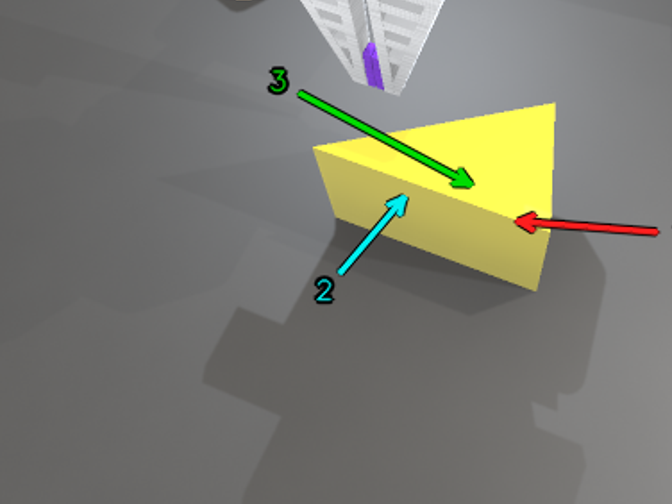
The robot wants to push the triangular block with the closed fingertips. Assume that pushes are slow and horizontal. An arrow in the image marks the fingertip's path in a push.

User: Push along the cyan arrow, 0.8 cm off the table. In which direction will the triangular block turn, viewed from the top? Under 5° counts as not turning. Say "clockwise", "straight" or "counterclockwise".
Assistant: clockwise
